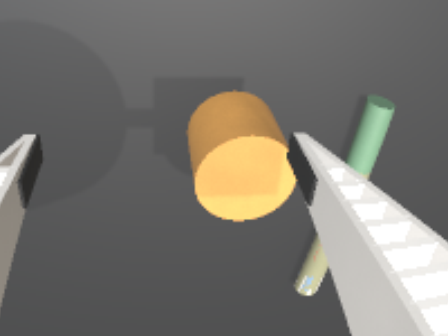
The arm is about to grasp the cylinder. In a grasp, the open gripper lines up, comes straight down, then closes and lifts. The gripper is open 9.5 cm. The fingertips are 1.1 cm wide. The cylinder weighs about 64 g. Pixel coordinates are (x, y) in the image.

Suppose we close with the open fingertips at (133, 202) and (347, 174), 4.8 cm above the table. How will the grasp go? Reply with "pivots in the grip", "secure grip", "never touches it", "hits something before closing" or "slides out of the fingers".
never touches it
